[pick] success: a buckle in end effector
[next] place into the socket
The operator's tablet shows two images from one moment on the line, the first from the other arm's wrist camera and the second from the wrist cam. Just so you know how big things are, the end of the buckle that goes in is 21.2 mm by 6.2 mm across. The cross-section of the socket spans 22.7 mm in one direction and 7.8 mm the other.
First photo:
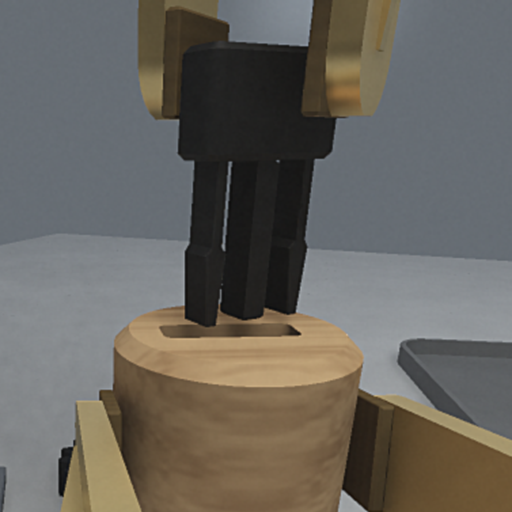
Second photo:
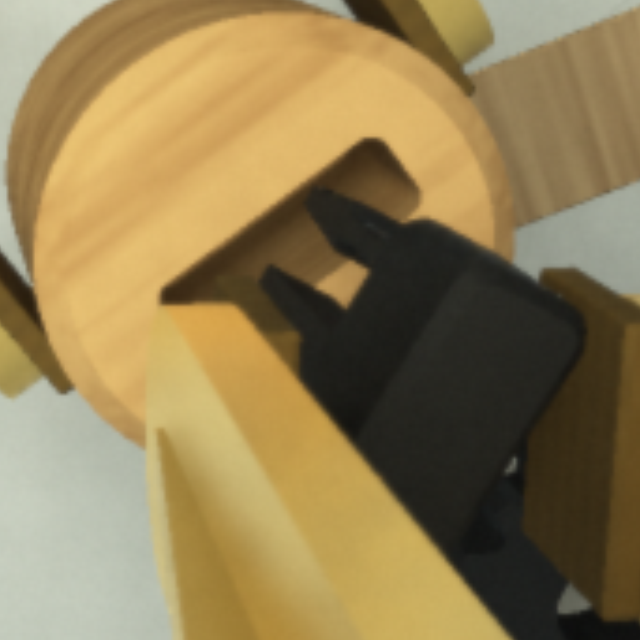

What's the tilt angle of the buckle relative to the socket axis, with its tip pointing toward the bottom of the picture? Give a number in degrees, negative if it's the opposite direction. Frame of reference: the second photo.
0
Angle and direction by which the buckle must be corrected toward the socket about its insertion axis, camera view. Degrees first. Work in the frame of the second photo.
24° clockwise
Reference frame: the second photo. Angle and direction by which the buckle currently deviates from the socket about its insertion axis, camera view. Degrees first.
24° counterclockwise
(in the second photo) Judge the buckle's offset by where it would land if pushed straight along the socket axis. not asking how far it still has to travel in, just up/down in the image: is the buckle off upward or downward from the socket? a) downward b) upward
a
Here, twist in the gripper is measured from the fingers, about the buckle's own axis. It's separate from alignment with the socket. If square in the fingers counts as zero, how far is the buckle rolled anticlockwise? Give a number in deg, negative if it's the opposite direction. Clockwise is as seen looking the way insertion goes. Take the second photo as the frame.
-29
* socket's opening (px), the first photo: [228, 330]
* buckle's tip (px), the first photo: [240, 316]
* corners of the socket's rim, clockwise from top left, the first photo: [157, 325], [288, 323], [304, 336], [165, 338]
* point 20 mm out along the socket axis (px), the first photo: [239, 206]
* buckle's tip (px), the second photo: [286, 300]
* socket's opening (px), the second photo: [289, 249]
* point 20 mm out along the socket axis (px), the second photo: [348, 310]
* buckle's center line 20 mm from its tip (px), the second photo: [346, 370]
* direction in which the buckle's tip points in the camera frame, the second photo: [-0.01, -0.25, 0.97]
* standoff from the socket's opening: 1.7 mm
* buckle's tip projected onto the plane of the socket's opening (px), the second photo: [282, 295]
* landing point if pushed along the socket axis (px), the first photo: [240, 325]
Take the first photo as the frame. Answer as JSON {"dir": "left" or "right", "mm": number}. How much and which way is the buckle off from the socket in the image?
{"dir": "right", "mm": 1.8}
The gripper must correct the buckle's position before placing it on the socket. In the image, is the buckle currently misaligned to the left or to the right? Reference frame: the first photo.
To the right
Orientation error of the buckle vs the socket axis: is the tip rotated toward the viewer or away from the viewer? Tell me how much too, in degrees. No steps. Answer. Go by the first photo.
0 degrees
